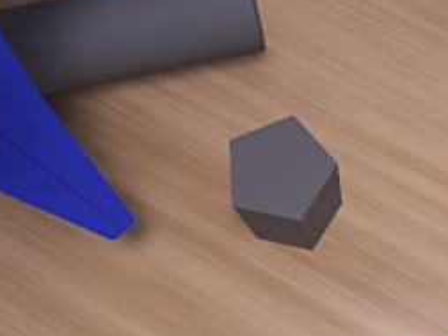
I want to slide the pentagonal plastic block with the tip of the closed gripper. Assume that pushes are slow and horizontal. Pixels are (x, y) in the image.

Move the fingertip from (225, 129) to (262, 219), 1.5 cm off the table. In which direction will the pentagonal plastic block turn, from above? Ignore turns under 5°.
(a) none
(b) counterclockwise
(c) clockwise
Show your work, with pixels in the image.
In the image, it goes mostly down.
The center of mass is at (287, 190). Projected to the push's height, it's at (289, 196).
The push's line passes left of the center of mass.
Pushing down, left of the center of mass, turns it counterclockwise.
Answer: b
